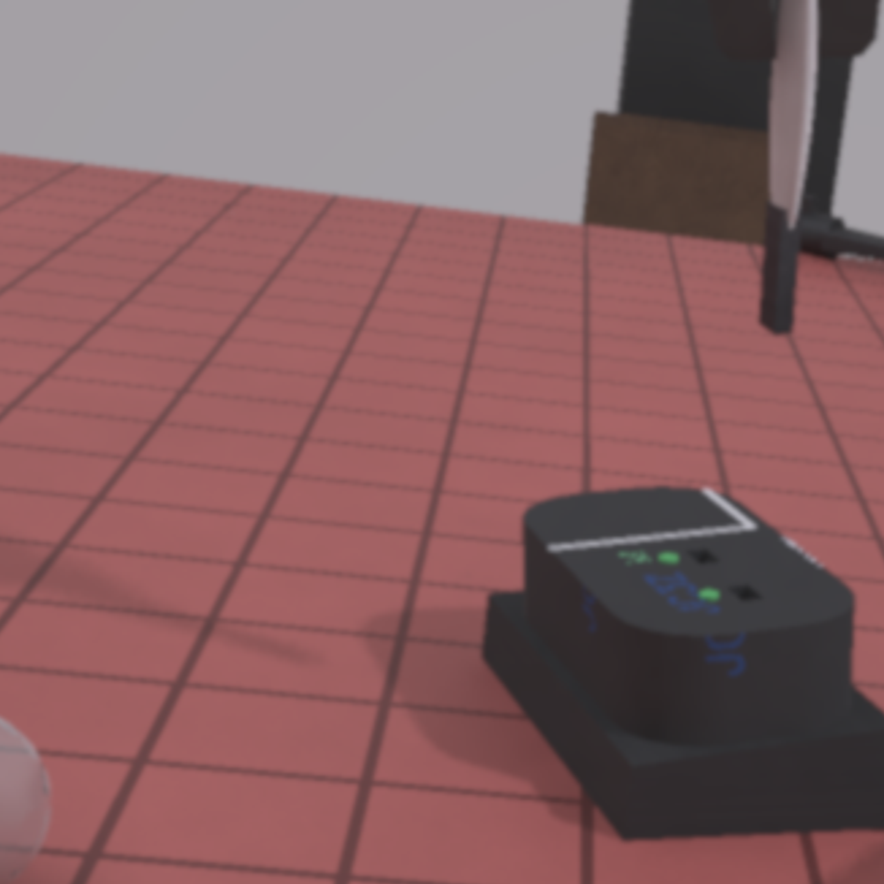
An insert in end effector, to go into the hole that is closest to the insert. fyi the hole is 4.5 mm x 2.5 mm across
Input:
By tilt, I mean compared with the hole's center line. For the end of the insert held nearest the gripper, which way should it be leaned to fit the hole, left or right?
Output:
left

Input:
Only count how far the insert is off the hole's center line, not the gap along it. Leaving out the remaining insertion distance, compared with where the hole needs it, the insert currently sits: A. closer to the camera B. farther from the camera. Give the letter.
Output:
A

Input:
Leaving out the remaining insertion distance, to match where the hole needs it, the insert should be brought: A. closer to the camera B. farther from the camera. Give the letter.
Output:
B

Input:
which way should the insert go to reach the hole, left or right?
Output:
left
